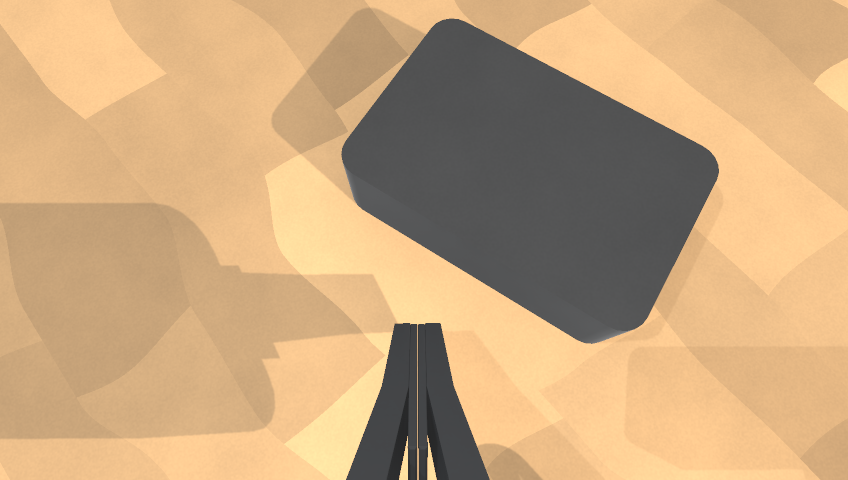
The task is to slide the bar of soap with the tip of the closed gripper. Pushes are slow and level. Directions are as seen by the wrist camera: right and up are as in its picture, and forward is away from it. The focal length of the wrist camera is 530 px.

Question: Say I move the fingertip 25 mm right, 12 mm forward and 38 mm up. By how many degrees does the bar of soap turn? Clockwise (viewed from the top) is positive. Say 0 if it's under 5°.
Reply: 0

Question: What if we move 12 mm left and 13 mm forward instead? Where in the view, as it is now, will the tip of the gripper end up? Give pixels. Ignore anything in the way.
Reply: (378, 334)

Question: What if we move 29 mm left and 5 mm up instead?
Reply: (309, 325)

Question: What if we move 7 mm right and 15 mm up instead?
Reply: (443, 287)

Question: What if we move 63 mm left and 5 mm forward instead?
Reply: (194, 339)

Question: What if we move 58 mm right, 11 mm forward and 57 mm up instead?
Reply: (618, 138)
